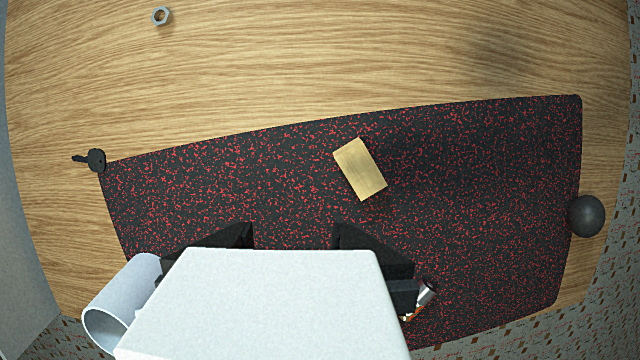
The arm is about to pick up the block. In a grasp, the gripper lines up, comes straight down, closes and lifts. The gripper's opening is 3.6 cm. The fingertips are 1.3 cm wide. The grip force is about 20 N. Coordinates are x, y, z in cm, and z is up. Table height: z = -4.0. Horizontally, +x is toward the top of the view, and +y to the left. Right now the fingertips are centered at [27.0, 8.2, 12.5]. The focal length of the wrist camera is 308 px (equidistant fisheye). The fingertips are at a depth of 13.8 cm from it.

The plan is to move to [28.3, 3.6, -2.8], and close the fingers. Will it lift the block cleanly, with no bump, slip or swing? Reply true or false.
false
